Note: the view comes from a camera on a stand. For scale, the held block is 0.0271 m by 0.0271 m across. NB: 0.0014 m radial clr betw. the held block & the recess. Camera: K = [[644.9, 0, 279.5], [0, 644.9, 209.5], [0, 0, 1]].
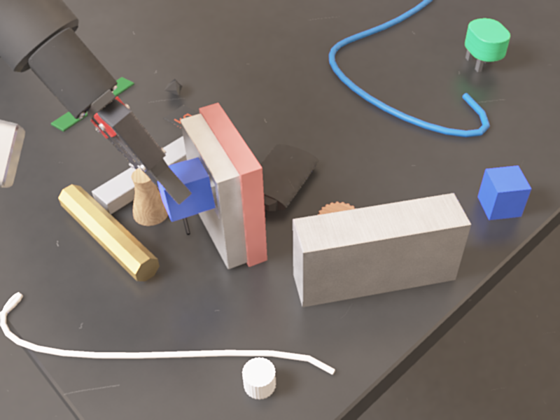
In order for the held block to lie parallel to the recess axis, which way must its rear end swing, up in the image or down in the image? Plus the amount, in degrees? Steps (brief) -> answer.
Leading end at [206, 182]
30 mm back along its center line: [165, 195]
If it were straight, that would be at [166, 195]
The difference has a component of 0.8 px up in the image
At about 1.45 px/mm, that's 0.8 / 1.45 = 0.6 mm
Its rear end leans asin(0.6 / 30) = 1° that way, so its leading end points down in the image
So: down, 1 degree
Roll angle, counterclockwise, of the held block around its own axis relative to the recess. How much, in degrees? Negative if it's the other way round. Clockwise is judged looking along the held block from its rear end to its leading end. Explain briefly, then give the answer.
Across its leading end, its midline runs from [203, 166] to [209, 197]
Matched to the recess, that would run from [204, 168] to [209, 195]
So it's rolled about 9° counterclockwise
So: 9
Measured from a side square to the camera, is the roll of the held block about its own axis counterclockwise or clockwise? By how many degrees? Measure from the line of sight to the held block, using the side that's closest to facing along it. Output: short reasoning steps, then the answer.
Across its leading end, its midline runs from [203, 166] to [209, 197]
Square to the camera, that would run from [200, 163] to [212, 200]
So it's rolled about 35° clockwise
So: clockwise, 35 degrees
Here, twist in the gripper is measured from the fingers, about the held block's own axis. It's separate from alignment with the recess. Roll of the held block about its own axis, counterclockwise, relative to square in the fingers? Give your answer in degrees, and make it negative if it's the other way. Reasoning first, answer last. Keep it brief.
Across its leading end, its midline runs from [203, 166] to [209, 197]
Square in the fingers, that would run from [201, 163] to [212, 200]
So it's rolled about 29° clockwise
So: -29
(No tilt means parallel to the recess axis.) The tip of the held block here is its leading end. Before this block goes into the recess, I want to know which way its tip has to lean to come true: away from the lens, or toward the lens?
Away from the lens
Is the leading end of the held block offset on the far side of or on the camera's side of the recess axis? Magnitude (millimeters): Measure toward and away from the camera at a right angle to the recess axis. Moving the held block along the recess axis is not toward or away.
Unclear from this view: somewhere between 13.0 mm to the camera's side and 3.0 mm to the far side. I'd look again from closer, or from another side.
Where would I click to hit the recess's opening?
[208, 187]
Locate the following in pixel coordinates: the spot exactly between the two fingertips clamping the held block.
[179, 196]
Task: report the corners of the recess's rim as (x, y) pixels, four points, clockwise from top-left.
[199, 159], [214, 185], [218, 215], [203, 189]
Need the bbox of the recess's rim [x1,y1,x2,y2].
[199, 159, 218, 215]
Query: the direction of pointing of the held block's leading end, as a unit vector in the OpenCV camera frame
[0.92, -0.30, 0.24]
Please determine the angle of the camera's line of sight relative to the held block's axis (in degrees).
82 degrees
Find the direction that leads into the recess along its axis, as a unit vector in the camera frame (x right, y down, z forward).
[0.90, -0.32, 0.28]
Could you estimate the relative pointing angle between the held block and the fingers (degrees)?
66 degrees
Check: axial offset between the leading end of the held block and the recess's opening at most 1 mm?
yes
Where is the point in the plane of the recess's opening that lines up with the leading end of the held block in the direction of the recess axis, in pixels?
[208, 181]
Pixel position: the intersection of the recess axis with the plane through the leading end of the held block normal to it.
[207, 188]
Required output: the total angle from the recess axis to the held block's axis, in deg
3 degrees
